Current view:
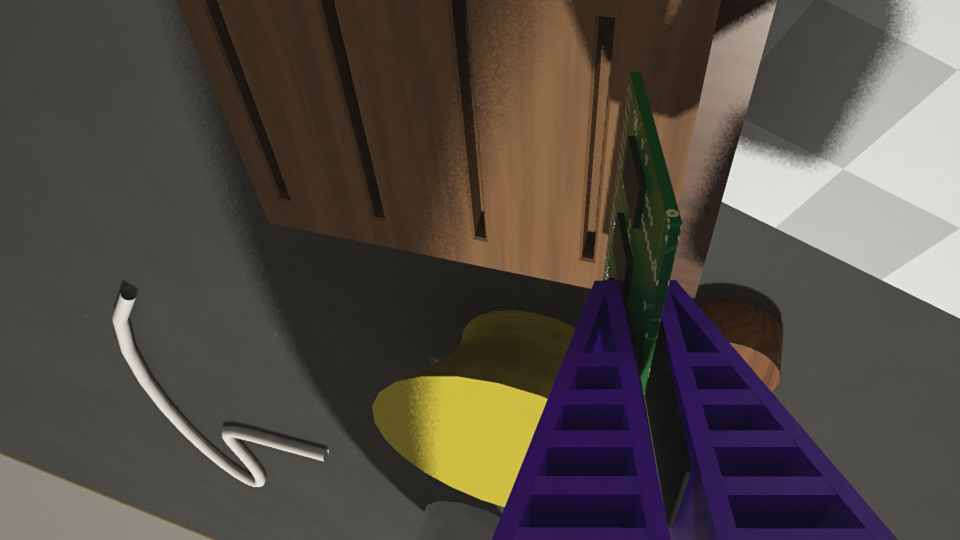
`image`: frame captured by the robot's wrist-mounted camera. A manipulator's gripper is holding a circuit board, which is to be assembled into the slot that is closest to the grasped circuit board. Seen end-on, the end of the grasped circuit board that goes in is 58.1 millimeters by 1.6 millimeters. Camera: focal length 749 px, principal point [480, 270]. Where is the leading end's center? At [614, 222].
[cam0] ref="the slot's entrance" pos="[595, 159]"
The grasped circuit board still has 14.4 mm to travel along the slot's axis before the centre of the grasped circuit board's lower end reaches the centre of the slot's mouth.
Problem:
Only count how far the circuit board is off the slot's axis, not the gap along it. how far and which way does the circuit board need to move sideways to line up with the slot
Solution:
6 mm left
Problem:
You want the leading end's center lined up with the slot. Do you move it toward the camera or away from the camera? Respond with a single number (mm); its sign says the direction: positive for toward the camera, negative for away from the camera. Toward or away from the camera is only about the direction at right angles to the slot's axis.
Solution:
0
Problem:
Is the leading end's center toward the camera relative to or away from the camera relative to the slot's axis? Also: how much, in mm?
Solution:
0 mm
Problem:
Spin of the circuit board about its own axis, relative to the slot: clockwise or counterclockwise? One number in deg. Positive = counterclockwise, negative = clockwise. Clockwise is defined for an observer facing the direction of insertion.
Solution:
-1.1
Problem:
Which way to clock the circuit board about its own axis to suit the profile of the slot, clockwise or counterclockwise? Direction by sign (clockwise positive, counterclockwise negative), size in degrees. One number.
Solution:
-1.1
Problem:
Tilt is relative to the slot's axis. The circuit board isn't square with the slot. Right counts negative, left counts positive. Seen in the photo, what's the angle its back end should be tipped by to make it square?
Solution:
15.6°
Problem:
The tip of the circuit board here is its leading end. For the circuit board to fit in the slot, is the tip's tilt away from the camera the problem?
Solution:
Yes
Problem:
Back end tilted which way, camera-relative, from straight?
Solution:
Toward the camera.
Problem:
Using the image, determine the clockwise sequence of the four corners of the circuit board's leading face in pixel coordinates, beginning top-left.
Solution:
[628, 76], [639, 76], [603, 330], [595, 330]
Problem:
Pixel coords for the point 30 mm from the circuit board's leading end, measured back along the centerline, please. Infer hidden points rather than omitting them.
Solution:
[638, 358]
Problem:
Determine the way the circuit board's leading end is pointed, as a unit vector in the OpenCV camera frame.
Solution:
[0.01, -0.70, 0.72]
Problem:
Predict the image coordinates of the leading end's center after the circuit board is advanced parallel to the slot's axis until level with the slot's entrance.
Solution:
[629, 166]
